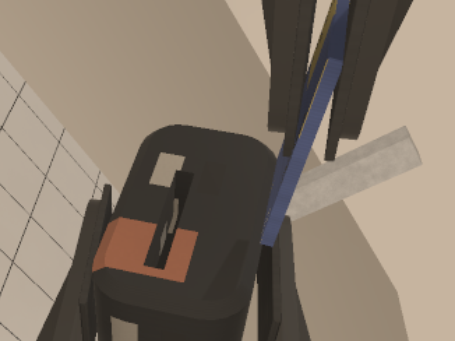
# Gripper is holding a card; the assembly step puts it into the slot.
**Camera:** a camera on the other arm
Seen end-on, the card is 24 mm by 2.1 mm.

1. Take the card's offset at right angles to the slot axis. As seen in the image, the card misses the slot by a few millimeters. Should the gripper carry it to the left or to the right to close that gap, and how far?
To the left, 17.9 mm
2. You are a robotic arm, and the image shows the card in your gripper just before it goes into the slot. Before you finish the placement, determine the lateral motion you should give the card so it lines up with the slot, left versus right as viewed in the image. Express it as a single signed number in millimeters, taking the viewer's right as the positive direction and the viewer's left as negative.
-17.9 mm
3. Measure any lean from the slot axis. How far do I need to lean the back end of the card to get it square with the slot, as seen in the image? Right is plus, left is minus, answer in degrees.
-6°
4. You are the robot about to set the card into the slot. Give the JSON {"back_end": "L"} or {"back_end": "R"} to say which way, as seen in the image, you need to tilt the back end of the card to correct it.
{"back_end": "L"}
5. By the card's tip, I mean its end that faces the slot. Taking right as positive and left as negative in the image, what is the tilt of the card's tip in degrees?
-6°
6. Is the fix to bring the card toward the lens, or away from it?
Away from the lens, 1.5 mm.
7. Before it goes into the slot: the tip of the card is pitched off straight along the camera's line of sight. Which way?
Toward the lens
